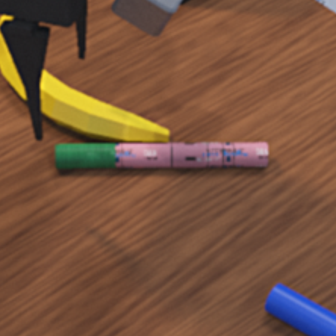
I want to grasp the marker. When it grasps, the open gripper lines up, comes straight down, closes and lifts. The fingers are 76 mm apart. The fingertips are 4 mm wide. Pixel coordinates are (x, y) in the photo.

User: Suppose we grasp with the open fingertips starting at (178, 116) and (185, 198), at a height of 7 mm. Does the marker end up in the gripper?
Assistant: Yes
